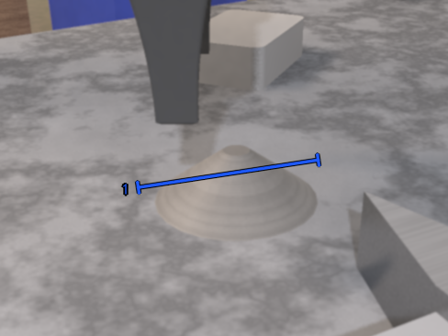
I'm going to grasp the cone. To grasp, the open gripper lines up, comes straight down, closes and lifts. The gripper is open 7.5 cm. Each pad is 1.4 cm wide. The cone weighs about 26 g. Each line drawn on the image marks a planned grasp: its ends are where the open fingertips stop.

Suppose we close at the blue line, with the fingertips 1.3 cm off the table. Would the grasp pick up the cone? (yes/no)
no
